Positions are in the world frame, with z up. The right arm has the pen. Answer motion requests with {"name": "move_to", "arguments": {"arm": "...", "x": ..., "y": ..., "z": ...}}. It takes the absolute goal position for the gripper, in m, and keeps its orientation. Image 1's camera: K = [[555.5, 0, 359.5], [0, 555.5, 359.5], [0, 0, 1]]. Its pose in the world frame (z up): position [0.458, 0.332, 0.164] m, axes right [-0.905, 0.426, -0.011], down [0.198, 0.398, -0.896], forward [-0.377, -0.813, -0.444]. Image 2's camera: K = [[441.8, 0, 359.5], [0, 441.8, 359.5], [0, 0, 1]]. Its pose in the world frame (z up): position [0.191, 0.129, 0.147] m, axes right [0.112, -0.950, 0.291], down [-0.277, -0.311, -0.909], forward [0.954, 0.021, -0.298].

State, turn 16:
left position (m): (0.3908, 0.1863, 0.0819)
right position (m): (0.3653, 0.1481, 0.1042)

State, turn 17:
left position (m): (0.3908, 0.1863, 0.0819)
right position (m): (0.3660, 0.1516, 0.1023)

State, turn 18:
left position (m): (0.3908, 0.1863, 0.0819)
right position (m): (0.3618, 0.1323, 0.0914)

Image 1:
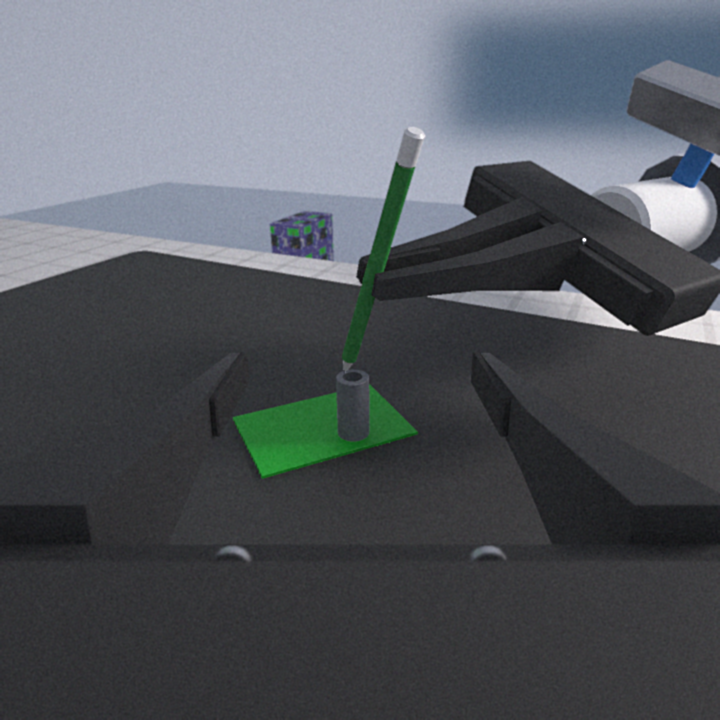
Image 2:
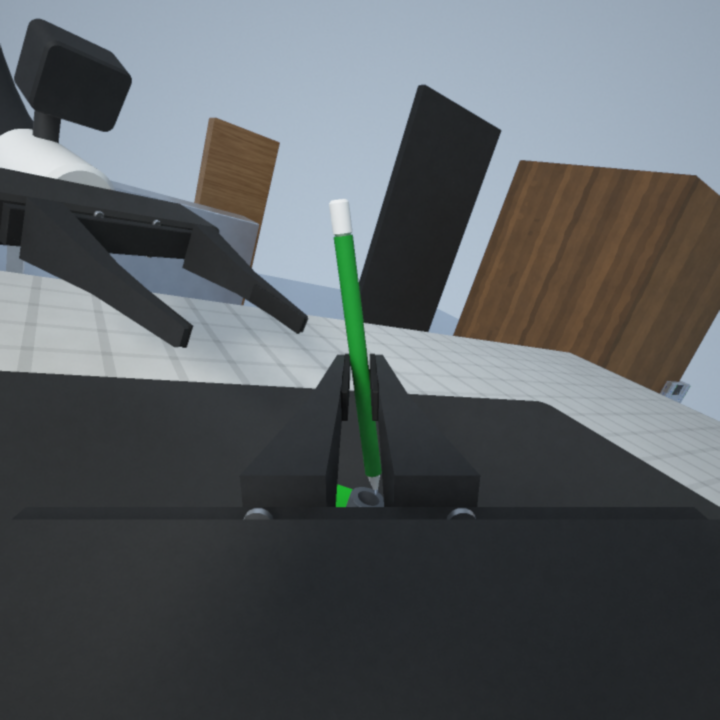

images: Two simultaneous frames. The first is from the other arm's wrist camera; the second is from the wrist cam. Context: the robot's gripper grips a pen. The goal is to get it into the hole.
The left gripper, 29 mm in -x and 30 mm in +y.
{"name": "move_to", "arguments": {"arm": "left", "x": 0.3618, "y": 0.2163, "z": 0.0819}}

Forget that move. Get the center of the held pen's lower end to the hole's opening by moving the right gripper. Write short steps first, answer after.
Now at (0.3618, 0.1323, 0.0914)
Move by (-0.0029, 0.0028, -0.0014)
x: 0.3618 - 0.0029 = 0.3589
y: 0.1323 + 0.0028 = 0.1351
z: 0.0914 - 0.0014 = 0.0900
Answer: {"name": "move_to", "arguments": {"arm": "right", "x": 0.3589, "y": 0.1351, "z": 0.0900}}
